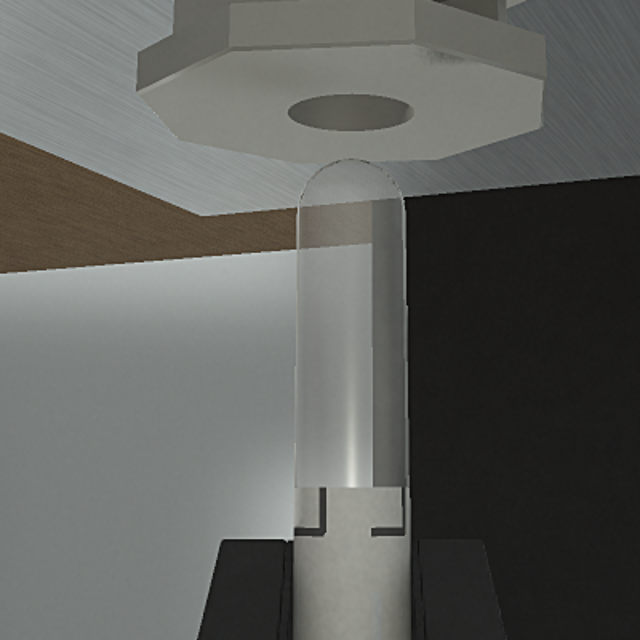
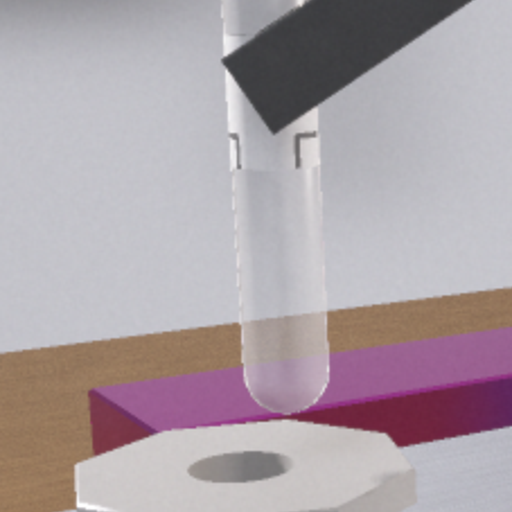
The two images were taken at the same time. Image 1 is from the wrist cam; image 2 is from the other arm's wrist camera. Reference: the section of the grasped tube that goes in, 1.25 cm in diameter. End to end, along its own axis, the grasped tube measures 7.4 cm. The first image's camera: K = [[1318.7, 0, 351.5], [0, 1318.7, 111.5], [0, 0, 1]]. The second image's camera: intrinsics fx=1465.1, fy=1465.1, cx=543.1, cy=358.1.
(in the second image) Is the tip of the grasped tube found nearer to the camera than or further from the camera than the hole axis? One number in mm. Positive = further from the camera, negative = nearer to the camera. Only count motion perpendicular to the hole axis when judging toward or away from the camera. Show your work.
The second image: tip at (288, 411), hole at (241, 466)
The first image: tip at (351, 161), hole at (351, 113)
Let g be the gap along the axis, d the offset away from the second image's camera, and s the offset to the right in the second image
s ≈ 7.4 mm
In the second image it looks 7.7 mm out along the axis: 0.96 g + 0.29 d = 7.7
In the first image it looks 0.0 mm across the axis (right is positive): -1.0 d = 0.0
Solving: g = 8.0 mm, d = 0.0 mm
=> 0.0
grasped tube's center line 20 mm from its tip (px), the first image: (351, 333)
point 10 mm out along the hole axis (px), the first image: (351, 192)
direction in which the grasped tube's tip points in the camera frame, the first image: [0.00, -0.96, 0.29]
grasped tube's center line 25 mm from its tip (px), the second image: (279, 245)
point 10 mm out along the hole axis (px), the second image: (237, 402)
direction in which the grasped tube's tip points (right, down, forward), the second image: [0.01, 0.97, 0.23]
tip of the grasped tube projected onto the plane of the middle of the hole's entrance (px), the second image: (291, 463)
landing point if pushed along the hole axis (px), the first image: (351, 95)
